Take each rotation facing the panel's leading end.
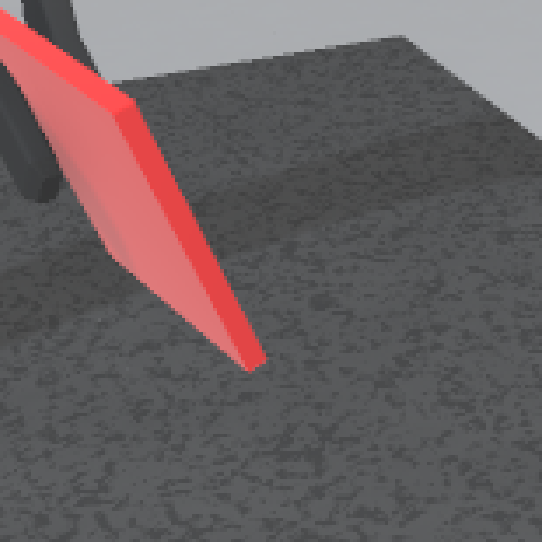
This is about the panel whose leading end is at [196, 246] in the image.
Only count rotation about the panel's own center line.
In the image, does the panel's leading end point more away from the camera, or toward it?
Toward
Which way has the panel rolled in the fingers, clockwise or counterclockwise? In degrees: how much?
17° counterclockwise
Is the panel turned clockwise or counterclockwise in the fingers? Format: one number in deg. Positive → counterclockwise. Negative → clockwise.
17
